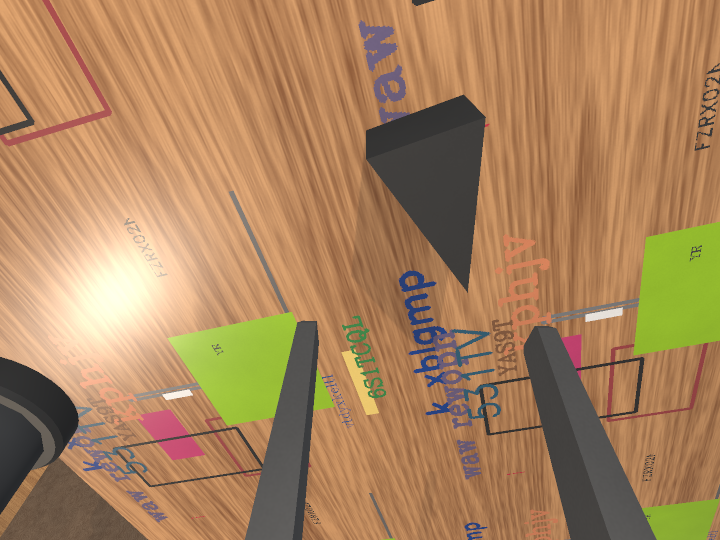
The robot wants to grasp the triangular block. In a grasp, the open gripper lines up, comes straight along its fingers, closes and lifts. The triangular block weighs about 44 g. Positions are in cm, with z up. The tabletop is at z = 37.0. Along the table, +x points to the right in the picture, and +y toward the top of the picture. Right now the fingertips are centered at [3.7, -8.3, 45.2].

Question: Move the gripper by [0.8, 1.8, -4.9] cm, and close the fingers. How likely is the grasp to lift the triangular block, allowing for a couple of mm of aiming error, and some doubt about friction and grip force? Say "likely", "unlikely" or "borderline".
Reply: borderline

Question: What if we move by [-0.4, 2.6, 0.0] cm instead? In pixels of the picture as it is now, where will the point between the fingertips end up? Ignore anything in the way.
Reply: [417, 260]

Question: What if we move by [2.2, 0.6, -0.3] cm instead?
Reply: [499, 310]

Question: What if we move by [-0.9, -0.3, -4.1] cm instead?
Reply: [387, 268]

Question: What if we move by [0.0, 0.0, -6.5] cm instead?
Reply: [406, 231]
